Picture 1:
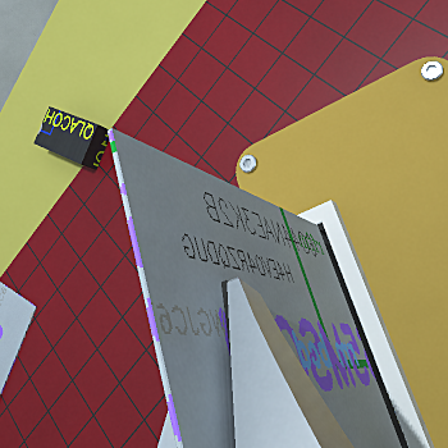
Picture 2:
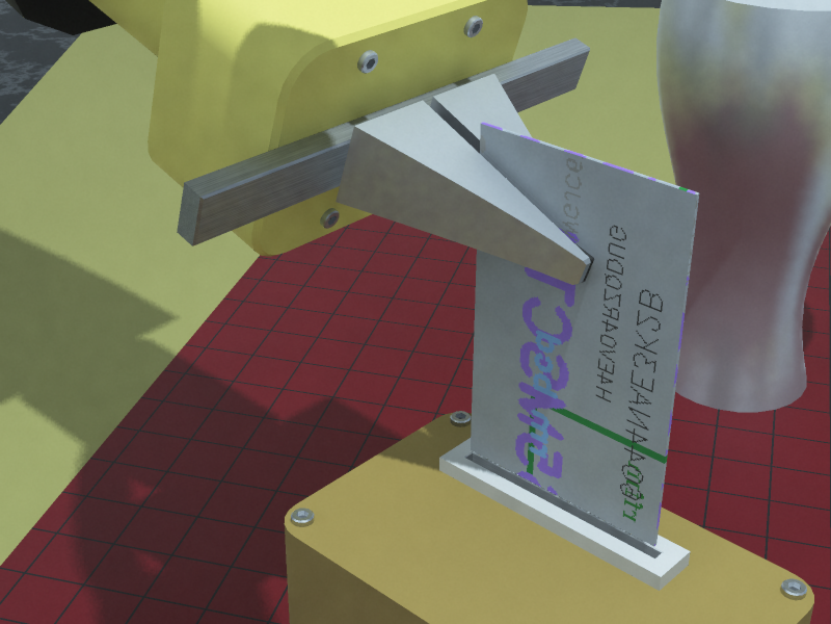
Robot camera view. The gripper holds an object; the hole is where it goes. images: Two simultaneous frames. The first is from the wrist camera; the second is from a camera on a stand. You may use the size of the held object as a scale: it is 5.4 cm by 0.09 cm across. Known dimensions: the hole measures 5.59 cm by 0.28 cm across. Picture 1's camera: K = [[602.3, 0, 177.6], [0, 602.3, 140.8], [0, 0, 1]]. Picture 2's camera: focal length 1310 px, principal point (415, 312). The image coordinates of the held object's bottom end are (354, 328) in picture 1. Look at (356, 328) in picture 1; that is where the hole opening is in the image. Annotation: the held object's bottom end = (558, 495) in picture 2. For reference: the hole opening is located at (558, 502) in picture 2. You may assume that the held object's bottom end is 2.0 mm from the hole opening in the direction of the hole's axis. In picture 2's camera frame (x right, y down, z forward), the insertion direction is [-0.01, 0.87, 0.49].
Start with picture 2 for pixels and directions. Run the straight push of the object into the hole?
Yes. It's lined up and straight, so push it straight in.
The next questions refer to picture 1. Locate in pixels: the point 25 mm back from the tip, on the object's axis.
(317, 324)
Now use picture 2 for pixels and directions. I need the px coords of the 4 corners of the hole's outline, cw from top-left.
(465, 456), (472, 452), (661, 552), (655, 557)
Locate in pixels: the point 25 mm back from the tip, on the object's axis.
(565, 406)
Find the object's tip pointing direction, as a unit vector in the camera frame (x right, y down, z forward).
[-0.01, 0.87, 0.49]
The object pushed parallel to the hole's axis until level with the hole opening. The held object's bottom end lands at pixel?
(558, 502)
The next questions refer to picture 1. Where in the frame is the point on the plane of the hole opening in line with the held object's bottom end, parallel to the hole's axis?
(357, 328)
